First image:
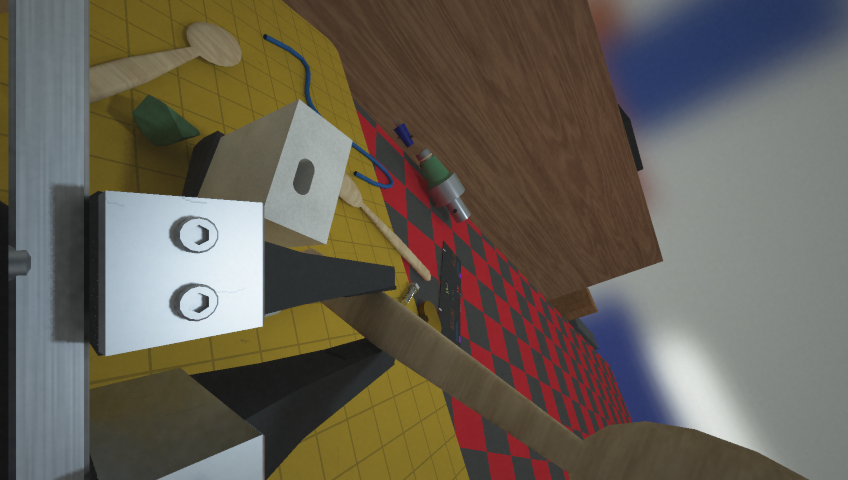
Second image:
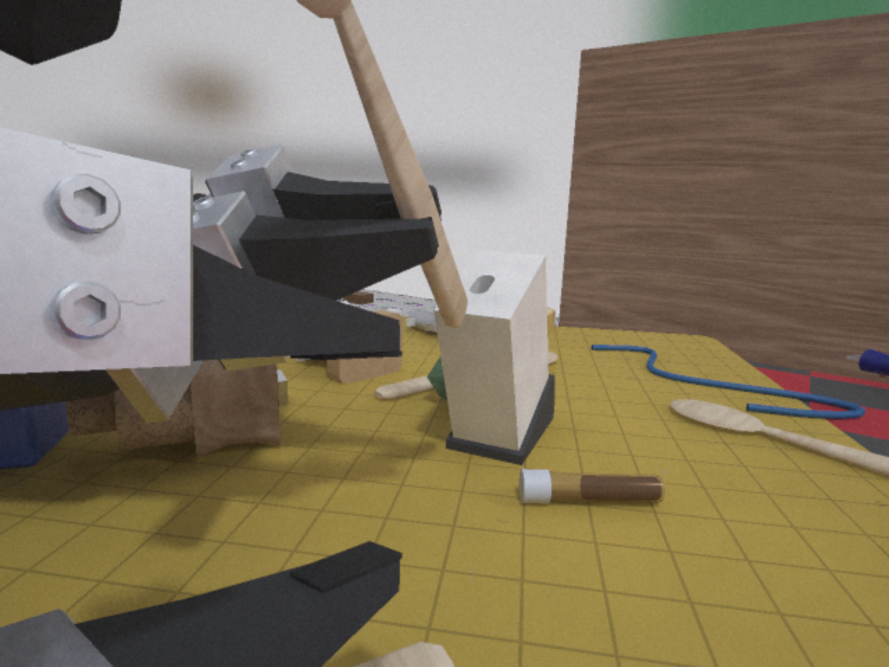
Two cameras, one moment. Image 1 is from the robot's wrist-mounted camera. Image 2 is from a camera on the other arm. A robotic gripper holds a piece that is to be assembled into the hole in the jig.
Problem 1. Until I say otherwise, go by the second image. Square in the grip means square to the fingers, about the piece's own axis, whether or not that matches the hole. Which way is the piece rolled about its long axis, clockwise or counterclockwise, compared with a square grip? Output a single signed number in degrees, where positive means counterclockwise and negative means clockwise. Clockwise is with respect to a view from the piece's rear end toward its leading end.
-22
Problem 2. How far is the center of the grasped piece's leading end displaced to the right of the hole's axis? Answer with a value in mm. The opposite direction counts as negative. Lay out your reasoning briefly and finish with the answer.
Leading end at (459, 318), hole at (482, 284)
Gap along the axis ≈ 5.1 mm
Pushed straight in, it lands at (460, 332)
Its miss has a component of 26.5 px left
Scale that way ≈ 2.97 px/mm
Offset = 26.5 / 2.97 = 8.9 mm
Answer: -8.9
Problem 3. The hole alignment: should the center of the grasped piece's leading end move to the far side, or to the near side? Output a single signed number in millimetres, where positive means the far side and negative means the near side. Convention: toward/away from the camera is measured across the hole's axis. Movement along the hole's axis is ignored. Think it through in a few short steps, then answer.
The second image: leading end at (459, 318), hole at (482, 284)
The first image: leading end at (298, 261), hole at (304, 176)
Let g be the gap along the axis, d the offset away from the second image's camera, and s the offset to the right in the second image
s ≈ -8.9 mm
In the second image it looks -9.8 mm out along the axis: 0.88 g + 0.48 d + 0.01 s = -9.8
In the first image it looks 25.7 mm across the axis (down is positive): -0.96 d + 0.29 s = 25.7
Solving: g = 5.0 mm, d = -29.5 mm
Answer: 29.5
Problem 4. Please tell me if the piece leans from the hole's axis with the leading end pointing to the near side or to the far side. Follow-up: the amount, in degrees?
Far side, 20°
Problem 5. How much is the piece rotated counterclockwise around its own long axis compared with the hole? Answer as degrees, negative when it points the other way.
-2
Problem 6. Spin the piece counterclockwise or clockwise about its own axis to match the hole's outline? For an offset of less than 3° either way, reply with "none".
none
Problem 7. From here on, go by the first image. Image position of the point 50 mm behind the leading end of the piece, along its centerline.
(398, 331)
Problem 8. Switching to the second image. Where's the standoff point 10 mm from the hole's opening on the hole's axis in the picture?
(480, 259)
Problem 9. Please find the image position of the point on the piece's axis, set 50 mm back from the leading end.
(412, 195)
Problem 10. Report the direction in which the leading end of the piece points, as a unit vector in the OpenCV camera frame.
[0.24, 0.56, 0.79]
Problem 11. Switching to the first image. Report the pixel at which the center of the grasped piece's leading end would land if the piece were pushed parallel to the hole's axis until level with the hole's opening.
(289, 261)
